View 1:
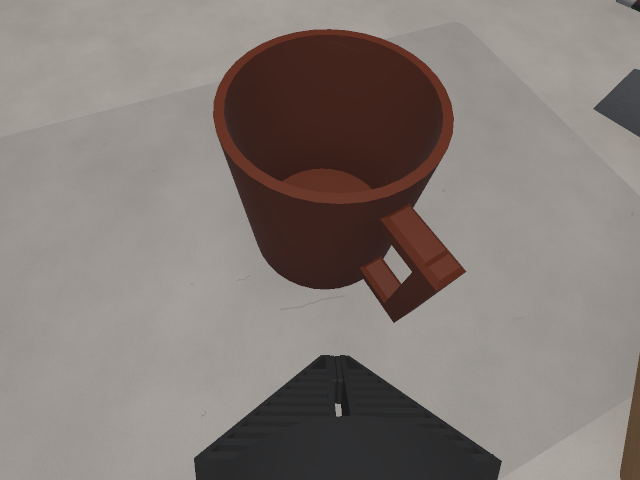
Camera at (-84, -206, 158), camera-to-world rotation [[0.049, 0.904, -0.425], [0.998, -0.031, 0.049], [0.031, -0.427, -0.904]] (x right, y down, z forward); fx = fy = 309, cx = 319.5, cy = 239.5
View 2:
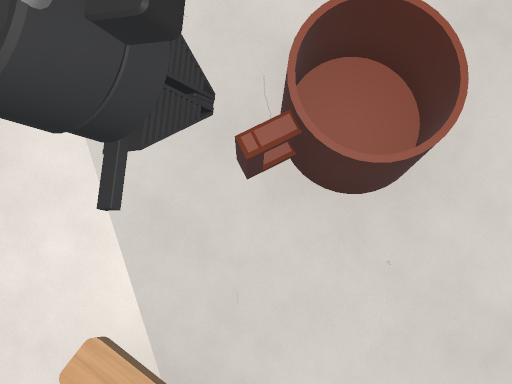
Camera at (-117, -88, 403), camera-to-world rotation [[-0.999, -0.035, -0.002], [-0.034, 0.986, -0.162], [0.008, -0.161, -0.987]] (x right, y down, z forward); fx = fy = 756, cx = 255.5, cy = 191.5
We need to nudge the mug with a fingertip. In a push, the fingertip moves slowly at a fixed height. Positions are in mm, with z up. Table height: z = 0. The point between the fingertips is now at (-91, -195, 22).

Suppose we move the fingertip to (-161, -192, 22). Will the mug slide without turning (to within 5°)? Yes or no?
Yes

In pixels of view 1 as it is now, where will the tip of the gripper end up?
(331, 217)

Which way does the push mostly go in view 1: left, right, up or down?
up

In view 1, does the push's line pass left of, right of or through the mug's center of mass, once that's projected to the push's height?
Through it

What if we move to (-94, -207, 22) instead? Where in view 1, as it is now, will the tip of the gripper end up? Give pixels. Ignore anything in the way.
(305, 358)
